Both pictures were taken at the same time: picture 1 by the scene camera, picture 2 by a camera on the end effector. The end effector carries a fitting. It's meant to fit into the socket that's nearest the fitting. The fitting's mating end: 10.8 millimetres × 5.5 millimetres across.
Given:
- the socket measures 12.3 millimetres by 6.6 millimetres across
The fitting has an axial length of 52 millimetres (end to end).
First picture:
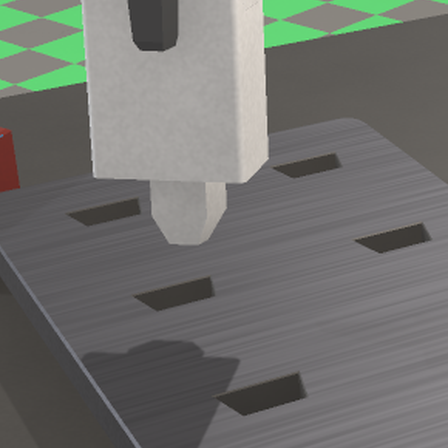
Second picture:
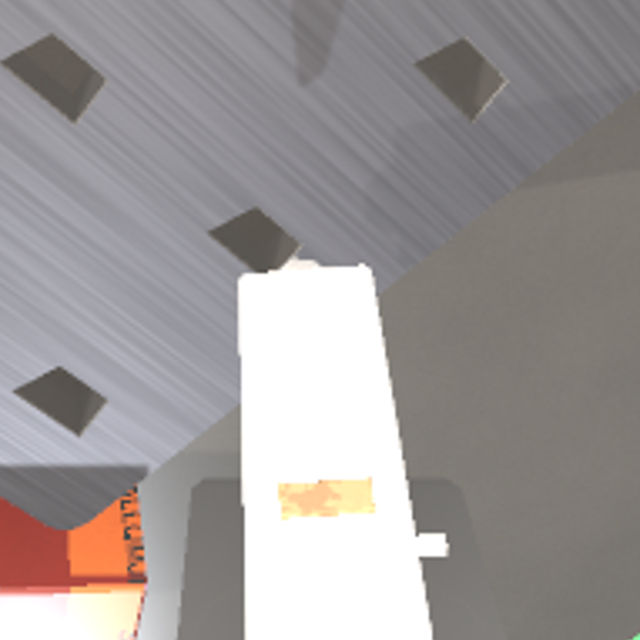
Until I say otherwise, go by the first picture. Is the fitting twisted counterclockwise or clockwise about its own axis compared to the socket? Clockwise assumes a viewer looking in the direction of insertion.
Clockwise
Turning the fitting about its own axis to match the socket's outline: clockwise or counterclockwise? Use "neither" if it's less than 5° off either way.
Counterclockwise
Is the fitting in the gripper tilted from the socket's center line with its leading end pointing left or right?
Left
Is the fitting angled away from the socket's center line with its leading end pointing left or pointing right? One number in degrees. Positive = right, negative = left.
-3
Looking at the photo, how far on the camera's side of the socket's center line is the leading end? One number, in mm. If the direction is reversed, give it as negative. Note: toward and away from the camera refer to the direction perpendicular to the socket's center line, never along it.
+4.5
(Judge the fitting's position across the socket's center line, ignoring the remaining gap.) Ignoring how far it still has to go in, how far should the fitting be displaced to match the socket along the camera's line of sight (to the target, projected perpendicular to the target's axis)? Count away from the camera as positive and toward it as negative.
+4.5 mm
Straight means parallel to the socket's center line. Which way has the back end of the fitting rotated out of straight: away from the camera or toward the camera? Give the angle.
Away from the camera, 8°
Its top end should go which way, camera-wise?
Toward the camera.
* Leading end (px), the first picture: (186, 241)
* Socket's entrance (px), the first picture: (178, 294)
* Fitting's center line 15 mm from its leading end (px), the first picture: (181, 140)
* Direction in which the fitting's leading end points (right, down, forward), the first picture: [0.00, 0.96, 0.29]
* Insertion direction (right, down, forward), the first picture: [0.02, 0.90, 0.43]
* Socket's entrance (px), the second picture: (259, 242)
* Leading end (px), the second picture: (304, 275)
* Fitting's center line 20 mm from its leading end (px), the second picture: (317, 414)
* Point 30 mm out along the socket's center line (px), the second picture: (311, 435)
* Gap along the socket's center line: 10.6 mm
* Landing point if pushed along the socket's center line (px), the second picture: (286, 217)
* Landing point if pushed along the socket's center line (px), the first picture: (193, 306)
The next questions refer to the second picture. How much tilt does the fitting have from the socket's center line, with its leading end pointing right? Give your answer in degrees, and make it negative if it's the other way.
+9
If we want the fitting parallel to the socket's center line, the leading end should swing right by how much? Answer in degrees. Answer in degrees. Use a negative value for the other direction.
-9
